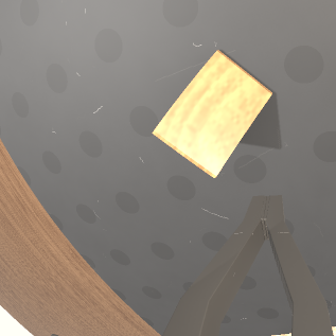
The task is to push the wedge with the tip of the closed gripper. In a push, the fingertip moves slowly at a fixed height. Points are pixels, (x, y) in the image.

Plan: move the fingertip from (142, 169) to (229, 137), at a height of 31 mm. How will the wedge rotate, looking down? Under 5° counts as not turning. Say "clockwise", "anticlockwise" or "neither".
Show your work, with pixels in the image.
In the image, it goes mostly right.
The center of mass is at (212, 114). Projected to the push's height, it's at (203, 127).
The push's line passes below the center of mass.
Pushing right, below the center of mass, turns it counterclockwise.
Answer: anticlockwise
